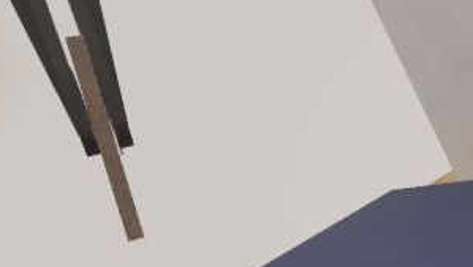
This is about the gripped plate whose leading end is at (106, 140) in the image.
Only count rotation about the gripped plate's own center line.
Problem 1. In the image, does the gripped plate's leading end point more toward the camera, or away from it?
toward
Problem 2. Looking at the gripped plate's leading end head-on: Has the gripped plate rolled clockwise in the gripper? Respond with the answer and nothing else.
yes
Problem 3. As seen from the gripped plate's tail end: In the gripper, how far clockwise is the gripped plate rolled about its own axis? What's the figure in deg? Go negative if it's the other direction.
-3
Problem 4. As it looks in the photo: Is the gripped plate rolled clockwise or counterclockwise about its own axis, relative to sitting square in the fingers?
clockwise
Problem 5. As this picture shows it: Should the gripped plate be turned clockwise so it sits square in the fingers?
no
